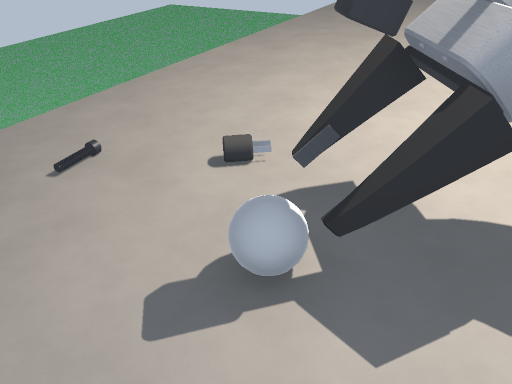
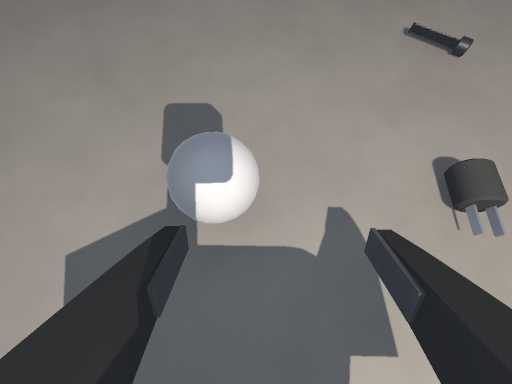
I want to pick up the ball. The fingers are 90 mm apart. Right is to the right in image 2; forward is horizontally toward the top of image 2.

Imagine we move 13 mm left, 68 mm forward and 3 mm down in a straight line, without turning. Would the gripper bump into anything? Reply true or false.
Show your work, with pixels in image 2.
Path of the gripper's tip: (276, 238) to (251, 131)
Height above the table: 37 mm to 34 mm
After 15 mm, a finger hits the ball at (183, 198).
Answer: true
